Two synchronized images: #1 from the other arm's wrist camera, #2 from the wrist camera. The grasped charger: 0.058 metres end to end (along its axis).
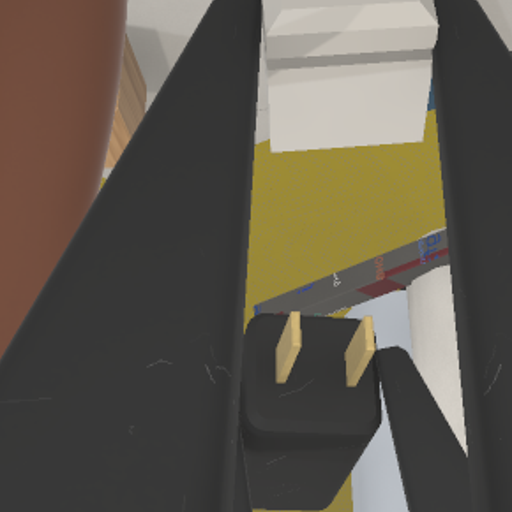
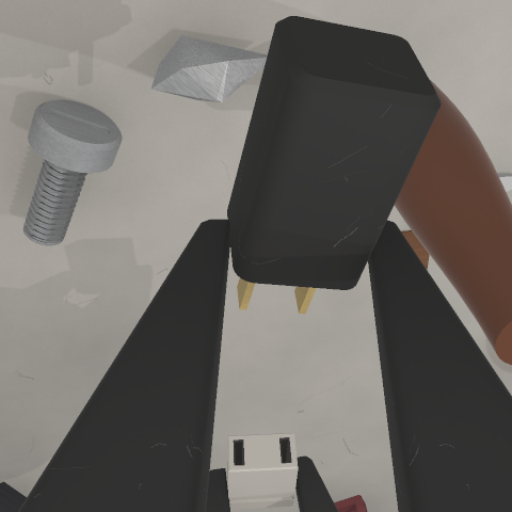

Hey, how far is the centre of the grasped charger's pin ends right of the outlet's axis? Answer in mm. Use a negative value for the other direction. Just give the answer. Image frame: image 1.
0.0
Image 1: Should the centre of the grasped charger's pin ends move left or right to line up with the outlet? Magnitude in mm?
0.0 mm
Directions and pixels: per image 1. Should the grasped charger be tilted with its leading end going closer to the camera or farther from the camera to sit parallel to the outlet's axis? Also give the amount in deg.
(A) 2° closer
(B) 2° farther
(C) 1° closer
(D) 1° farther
A
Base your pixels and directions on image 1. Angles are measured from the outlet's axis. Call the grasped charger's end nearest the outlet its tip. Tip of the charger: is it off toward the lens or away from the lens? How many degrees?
Away from the lens, 2°
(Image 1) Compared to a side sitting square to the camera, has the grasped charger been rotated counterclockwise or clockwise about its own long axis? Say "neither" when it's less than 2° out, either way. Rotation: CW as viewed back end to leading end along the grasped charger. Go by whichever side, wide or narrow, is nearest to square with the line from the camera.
Clockwise
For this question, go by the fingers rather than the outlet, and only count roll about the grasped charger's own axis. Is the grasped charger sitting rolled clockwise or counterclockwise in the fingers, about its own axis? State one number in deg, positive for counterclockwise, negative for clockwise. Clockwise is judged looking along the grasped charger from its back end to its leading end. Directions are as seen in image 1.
8
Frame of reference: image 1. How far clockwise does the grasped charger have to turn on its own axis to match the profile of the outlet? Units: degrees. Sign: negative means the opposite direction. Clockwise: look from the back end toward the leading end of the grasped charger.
3
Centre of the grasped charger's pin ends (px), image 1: [333, 329]
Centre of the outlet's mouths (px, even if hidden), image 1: [342, 114]
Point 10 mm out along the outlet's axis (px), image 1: [340, 159]
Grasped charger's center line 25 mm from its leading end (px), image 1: [304, 391]
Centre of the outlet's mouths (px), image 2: [262, 451]
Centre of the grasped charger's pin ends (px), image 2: [270, 301]
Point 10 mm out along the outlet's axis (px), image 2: [263, 431]
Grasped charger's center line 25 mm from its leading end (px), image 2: [302, 213]
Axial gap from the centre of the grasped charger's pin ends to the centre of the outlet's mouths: 60.7 mm
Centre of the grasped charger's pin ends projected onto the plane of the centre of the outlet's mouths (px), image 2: [262, 451]
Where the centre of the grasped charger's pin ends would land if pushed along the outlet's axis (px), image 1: [342, 113]
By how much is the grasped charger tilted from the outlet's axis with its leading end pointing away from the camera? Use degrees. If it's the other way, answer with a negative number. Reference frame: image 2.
-1
